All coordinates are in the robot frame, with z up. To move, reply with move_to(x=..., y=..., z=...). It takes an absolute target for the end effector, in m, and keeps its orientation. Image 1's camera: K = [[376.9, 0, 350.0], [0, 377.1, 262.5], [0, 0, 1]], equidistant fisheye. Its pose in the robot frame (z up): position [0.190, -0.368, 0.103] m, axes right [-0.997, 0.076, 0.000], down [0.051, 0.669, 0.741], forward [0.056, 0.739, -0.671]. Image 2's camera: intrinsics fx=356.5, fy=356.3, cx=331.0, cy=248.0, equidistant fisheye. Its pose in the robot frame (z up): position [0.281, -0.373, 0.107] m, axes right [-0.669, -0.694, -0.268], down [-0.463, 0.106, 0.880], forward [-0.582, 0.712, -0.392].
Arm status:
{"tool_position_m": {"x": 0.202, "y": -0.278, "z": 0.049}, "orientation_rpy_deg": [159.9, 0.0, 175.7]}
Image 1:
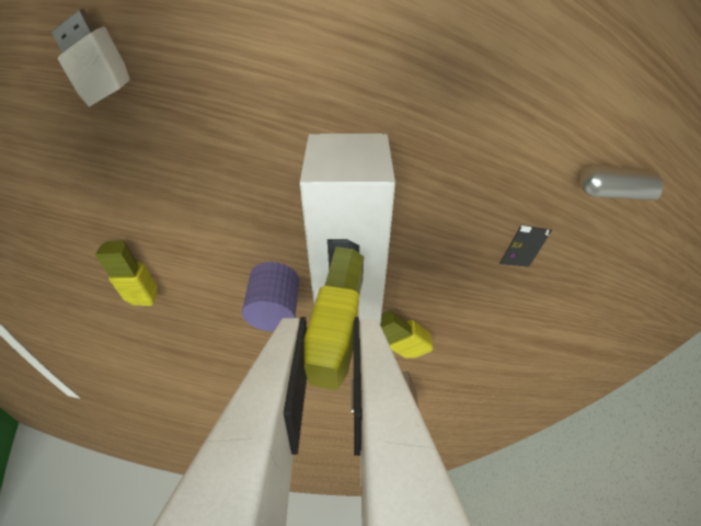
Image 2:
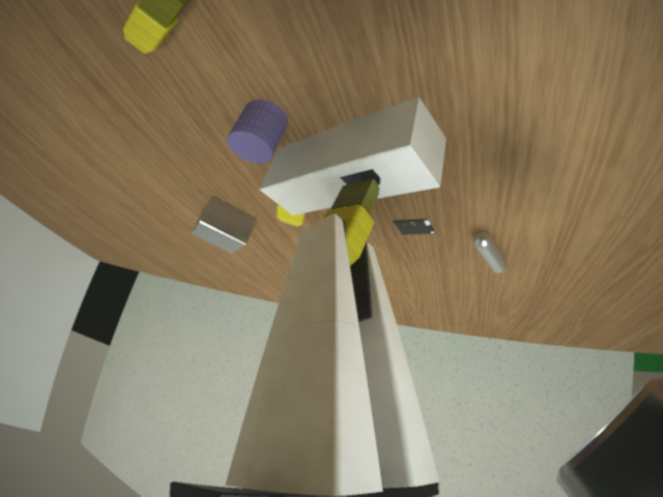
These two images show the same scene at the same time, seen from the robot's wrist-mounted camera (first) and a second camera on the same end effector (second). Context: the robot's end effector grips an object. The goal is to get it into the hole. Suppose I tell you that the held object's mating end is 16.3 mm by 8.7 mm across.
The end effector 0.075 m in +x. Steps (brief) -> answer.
Now at {"x": 0.202, "y": -0.278, "z": 0.049}
Move by {"x": 0.075, "y": 0.000, "z": 0.000}
x: 0.202 + 0.075 = 0.277
y: -0.278 + 0.000 = -0.278
z: 0.049 + 0.000 = 0.049
Answer: move_to(x=0.277, y=-0.278, z=0.049)

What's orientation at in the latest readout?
[159.9, 0.0, 175.7]

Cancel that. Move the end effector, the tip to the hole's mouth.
move_to(x=0.204, y=-0.278, z=0.046)
